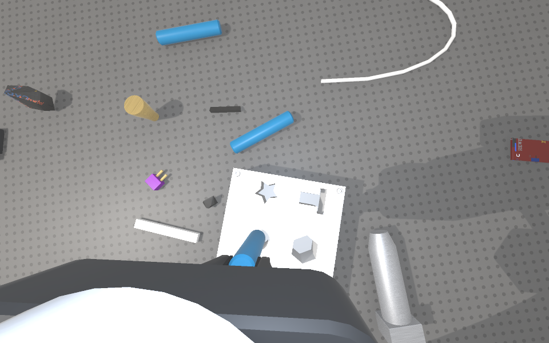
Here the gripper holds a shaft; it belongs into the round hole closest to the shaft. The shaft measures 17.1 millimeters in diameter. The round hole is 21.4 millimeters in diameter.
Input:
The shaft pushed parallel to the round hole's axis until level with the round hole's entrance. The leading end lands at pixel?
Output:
[258, 235]
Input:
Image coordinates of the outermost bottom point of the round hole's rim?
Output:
[258, 251]
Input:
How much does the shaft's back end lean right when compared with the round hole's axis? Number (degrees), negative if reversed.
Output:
0
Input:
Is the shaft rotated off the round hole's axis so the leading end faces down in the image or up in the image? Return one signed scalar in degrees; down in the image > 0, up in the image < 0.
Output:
0
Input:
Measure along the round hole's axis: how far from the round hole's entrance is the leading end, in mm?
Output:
Hard to tell when looking along the axis: roughly 1 to 26 mm. A look from the side would settle it.
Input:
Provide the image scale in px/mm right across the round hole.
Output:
0.9
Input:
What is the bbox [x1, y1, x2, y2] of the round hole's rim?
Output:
[248, 230, 268, 250]
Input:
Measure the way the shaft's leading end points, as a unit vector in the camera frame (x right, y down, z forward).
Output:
[0.03, 0.09, 1.00]
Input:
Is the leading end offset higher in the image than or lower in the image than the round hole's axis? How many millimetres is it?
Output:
higher, 5.4 mm
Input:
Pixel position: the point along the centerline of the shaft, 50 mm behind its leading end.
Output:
[249, 252]
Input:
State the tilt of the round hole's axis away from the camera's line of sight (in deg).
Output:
15°
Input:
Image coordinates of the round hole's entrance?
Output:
[258, 240]
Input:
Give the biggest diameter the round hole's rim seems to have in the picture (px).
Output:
20 px
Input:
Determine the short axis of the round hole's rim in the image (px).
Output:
20 px
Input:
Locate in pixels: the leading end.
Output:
[257, 237]
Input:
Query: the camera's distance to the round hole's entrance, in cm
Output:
23.8 cm
